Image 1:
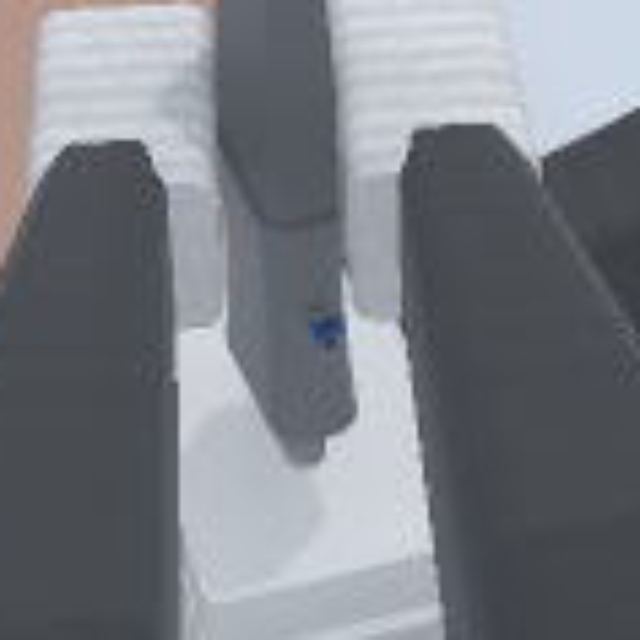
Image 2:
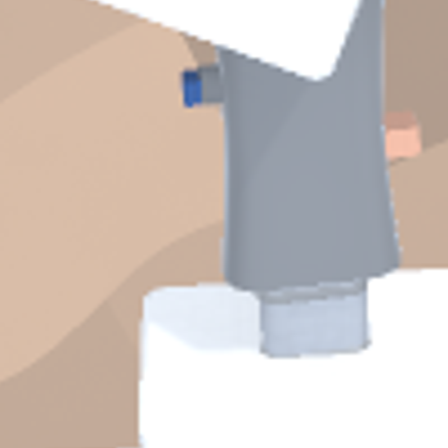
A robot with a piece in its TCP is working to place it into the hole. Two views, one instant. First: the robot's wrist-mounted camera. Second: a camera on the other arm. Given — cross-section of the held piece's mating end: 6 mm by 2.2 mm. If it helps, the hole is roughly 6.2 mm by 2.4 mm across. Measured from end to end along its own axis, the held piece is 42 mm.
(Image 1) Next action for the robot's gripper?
Roll the piece 6.3° clockwise, as seen from its rear end. Then slide it straight in.
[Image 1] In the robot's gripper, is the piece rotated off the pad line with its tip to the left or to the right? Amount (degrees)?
Right, 0.3°
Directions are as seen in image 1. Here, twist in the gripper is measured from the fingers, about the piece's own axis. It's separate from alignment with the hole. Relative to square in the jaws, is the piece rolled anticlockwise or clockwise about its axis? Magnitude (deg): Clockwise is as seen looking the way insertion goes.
Anticlockwise, 19.6°
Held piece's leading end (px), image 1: (293, 421)
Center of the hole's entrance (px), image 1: (293, 423)
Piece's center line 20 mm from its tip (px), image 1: (282, 208)
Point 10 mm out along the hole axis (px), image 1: (288, 322)
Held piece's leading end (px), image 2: (315, 342)
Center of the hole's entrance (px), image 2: (314, 344)
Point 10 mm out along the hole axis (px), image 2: (305, 185)
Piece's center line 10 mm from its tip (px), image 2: (306, 182)
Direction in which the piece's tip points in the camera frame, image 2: [0.09, 0.84, 0.54]
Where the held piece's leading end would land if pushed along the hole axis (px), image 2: (315, 344)
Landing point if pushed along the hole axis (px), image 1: (293, 422)
